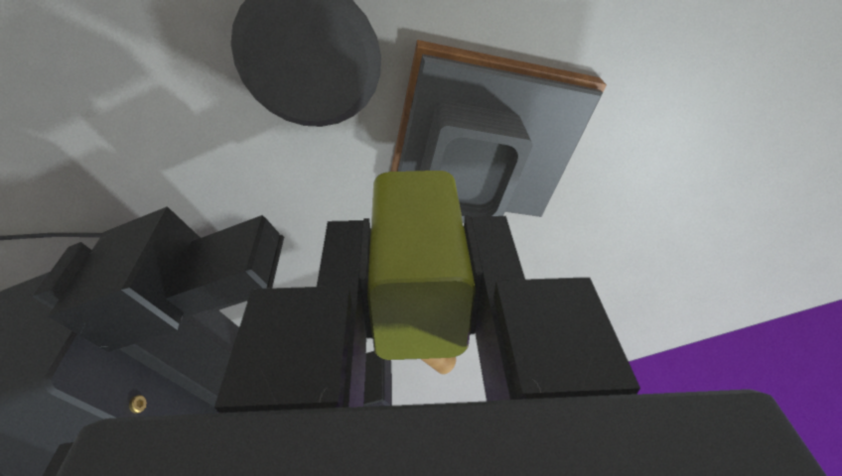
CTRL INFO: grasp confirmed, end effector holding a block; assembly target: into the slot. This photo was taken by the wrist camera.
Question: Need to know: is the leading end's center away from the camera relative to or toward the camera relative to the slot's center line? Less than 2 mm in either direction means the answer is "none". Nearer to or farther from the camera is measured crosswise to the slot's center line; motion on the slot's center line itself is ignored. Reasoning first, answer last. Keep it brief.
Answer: Leading end at (414, 211), slot at (472, 181)
Gap along the axis ≈ 20.1 mm
Pushed straight in, it lands at (412, 174)
Its miss has a component of 16.3 px toward the camera
Scale that way ≈ 2.47 px/mm
Offset = 16.3 / 2.47 = 6.6 mm
Answer: Toward

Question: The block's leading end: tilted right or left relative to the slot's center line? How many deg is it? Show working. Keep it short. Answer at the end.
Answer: Leading end at (414, 211)
30 mm back along its center line: (419, 285)
If it were straight, that would be at (419, 285)
The difference has a component of 0.0 px right
At about 3.99 px/mm, that's 0.0 / 3.99 = 0.0 mm
Its rear end leans asin(0.0 / 30) = 0° that way
Answer: 0°

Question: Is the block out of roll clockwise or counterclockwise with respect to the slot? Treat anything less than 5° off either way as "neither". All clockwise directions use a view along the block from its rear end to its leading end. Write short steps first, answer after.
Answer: Across its leading end, its midline runs from (377, 212) to (451, 210)
Matched to the slot, that would run from (377, 206) to (450, 216)
So it's rolled about 12° counterclockwise
Answer: Counterclockwise

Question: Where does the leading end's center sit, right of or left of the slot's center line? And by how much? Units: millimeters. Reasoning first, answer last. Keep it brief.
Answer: Leading end at (414, 211), slot at (472, 181)
Gap along the axis ≈ 20.1 mm
Pushed straight in, it lands at (412, 174)
Its miss has a component of 58.8 px left
Scale that way ≈ 2.98 px/mm
Offset = 58.8 / 2.98 = 19.7 mm
Answer: Left, 19.7 mm

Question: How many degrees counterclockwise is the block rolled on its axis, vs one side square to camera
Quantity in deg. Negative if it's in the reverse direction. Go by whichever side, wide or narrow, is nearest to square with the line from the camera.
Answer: -2

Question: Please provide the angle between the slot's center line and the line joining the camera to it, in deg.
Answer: 35°

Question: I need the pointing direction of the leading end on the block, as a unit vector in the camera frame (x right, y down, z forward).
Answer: [-0.05, -0.66, 0.75]
